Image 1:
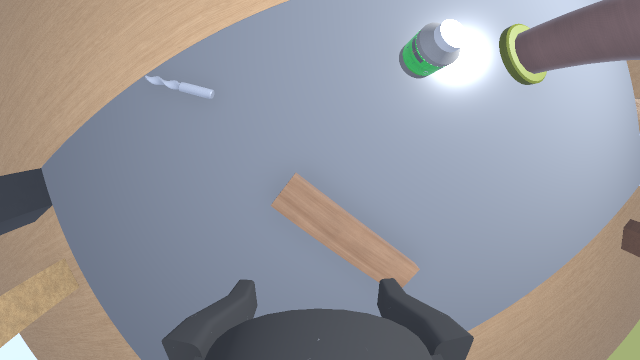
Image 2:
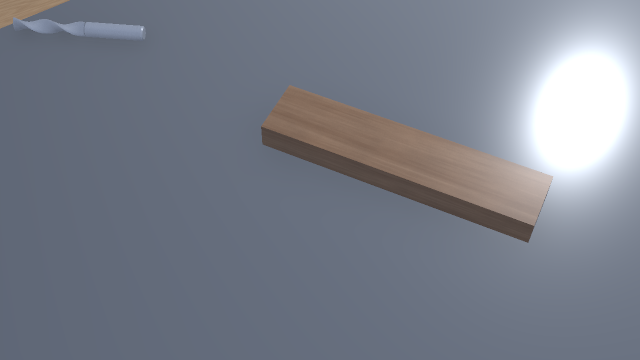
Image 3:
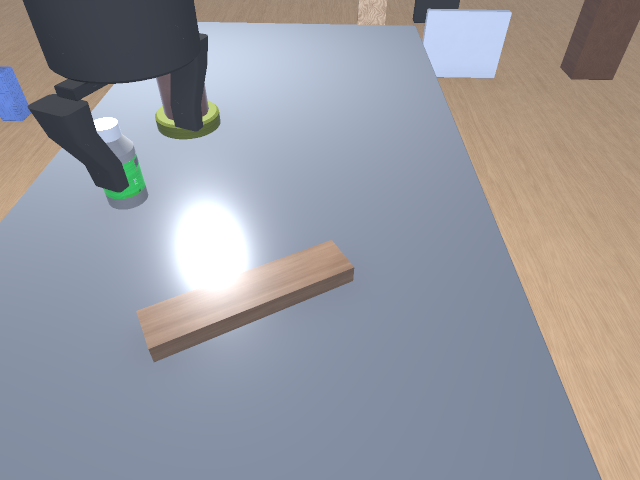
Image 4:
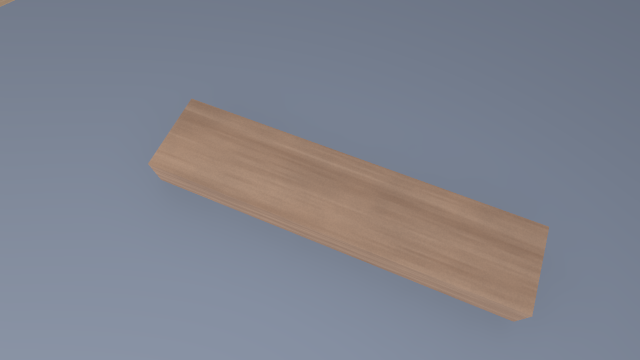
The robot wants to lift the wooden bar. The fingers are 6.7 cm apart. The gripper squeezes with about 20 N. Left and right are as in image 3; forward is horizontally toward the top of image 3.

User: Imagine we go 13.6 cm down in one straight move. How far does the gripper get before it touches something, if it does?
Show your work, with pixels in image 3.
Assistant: Path of the gripper's tip: (154, 153) to (191, 294)
Height above the table: 17.3 cm to 3.7 cm
Nothing is in the way.
Answer: All the way
